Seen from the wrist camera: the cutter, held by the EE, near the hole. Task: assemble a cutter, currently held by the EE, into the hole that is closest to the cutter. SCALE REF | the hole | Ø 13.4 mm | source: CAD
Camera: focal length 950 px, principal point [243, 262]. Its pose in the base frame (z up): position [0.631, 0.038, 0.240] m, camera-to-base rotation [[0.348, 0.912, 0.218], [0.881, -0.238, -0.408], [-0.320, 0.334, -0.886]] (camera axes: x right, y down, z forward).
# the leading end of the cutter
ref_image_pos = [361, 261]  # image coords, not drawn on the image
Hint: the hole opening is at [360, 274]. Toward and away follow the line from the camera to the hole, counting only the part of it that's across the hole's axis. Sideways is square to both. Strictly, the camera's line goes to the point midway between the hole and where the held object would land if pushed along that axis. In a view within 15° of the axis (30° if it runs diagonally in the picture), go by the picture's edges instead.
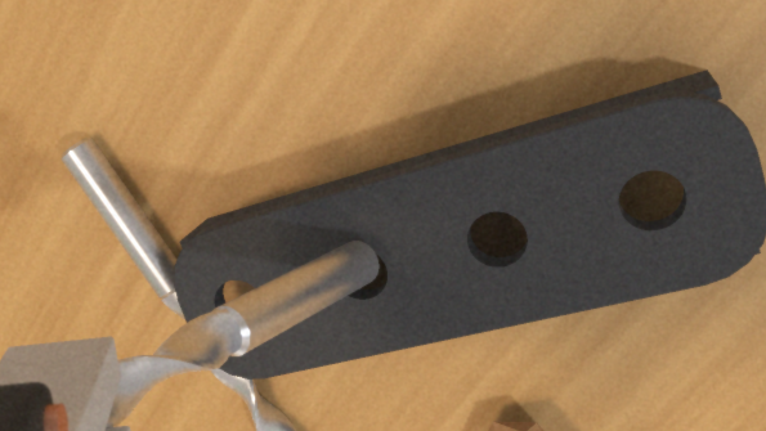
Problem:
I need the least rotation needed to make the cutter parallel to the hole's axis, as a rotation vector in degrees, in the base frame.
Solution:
[-19, 7, 0]
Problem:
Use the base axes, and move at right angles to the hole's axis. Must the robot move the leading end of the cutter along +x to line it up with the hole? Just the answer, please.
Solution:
Yes
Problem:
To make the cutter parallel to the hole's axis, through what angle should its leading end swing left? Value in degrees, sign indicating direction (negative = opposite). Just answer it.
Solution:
17.7
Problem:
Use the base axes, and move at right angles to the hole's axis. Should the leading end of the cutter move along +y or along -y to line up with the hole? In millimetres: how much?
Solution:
-y, 3 mm
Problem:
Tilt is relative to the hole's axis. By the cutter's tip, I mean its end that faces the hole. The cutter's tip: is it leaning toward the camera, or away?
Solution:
toward
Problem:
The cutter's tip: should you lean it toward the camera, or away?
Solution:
away
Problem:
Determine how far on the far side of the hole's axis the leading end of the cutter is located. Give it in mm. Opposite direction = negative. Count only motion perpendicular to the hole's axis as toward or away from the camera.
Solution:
-5
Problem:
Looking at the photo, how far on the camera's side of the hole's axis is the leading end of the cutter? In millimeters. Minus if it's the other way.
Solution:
5
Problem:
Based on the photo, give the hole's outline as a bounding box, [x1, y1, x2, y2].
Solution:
[333, 248, 387, 299]
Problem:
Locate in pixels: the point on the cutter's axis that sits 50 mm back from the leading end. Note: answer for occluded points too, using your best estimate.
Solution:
[225, 333]
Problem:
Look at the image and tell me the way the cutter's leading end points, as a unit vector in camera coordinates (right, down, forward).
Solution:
[0.63, -0.29, 0.72]
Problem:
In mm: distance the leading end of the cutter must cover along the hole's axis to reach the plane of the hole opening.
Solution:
4 mm
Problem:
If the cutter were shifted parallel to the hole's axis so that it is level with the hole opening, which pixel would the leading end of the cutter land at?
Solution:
[365, 255]
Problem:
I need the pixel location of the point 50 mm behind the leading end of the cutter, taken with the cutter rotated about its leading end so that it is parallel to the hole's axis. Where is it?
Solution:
[306, 348]
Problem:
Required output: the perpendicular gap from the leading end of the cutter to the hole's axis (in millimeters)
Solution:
5 mm
